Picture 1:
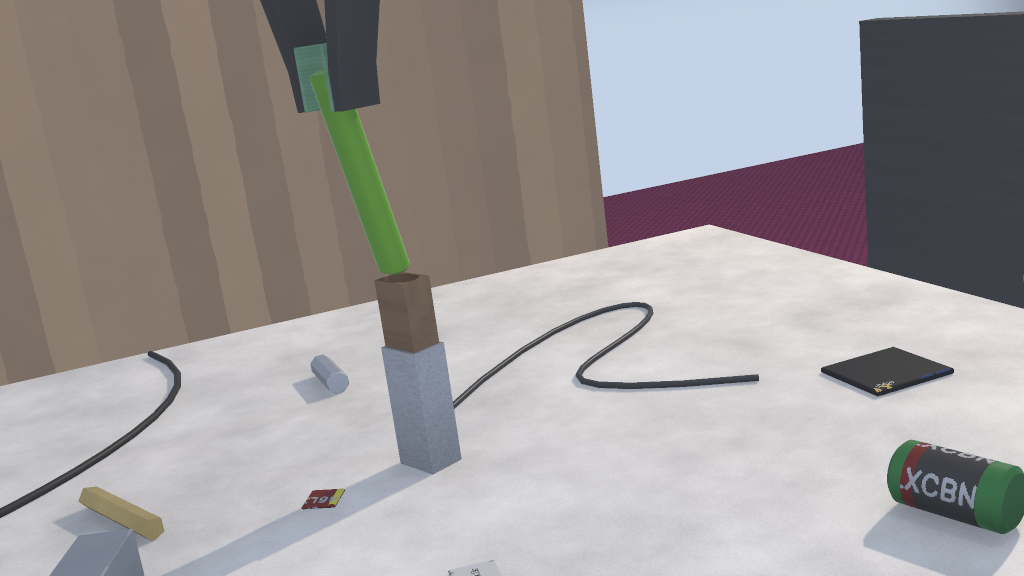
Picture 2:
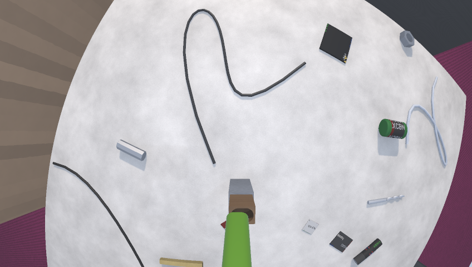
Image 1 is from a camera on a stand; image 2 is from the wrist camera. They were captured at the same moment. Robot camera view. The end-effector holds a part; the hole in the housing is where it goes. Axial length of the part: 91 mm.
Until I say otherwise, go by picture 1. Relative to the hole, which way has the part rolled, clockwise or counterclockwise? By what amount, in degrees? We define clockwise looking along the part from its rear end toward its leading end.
0°

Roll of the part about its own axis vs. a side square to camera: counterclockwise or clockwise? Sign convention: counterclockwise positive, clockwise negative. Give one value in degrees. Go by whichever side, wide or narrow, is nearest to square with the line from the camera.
+35

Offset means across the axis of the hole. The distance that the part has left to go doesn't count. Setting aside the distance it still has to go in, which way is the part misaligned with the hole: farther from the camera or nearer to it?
Farther

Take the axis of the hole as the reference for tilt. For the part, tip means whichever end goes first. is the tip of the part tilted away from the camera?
yes

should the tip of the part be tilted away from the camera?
no

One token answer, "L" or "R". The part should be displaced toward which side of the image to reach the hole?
R

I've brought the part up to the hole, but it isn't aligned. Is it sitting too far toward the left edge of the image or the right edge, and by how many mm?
The left edge, 2 mm

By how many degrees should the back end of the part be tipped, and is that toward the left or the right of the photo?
10°, toward the right.

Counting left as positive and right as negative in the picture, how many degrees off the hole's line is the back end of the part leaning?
10°
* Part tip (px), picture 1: (395, 269)
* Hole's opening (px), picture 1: (401, 277)
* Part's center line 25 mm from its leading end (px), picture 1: (376, 218)
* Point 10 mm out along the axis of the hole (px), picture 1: (398, 256)
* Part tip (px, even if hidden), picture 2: (237, 217)
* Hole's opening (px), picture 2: (242, 215)
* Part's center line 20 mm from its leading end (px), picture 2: (237, 234)
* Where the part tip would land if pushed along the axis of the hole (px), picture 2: (237, 215)
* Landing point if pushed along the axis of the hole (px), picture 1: (396, 277)
